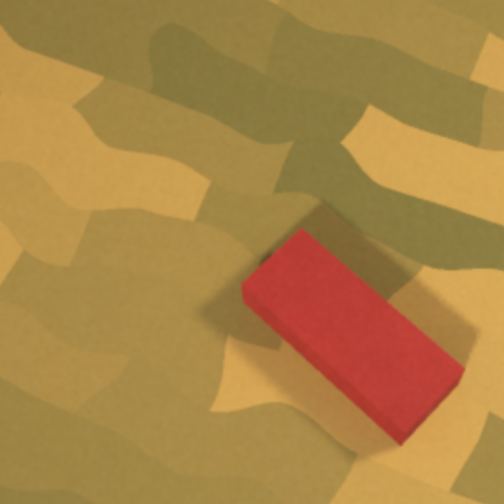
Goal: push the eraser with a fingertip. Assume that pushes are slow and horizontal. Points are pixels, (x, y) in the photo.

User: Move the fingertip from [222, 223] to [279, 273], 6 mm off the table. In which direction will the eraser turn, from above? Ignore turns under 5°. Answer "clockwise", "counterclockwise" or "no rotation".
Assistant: no rotation
